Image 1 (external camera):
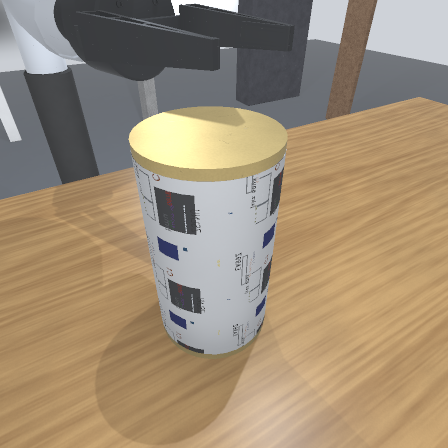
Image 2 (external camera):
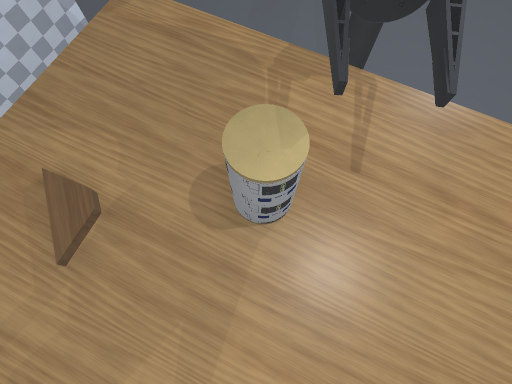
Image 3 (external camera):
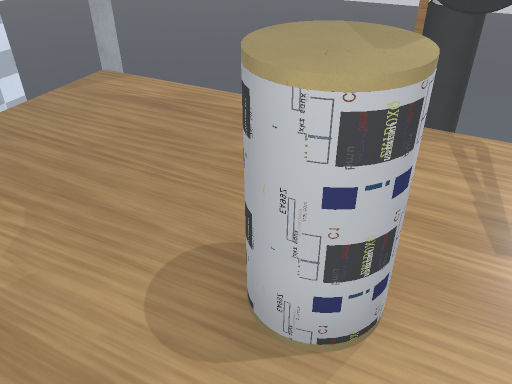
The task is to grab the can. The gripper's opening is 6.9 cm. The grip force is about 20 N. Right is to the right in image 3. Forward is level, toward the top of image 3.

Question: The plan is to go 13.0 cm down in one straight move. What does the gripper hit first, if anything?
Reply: The table
